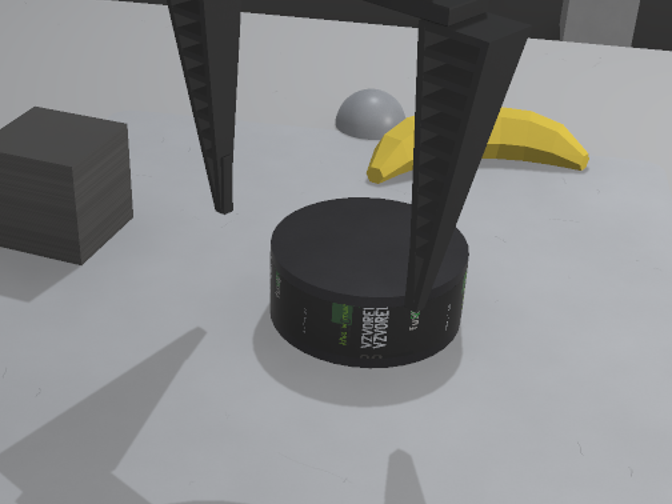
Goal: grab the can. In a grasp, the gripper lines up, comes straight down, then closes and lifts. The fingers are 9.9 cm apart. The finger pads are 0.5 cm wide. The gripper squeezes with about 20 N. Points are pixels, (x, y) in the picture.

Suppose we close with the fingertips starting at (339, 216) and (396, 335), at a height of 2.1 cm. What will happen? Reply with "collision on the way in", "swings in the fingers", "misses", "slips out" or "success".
success
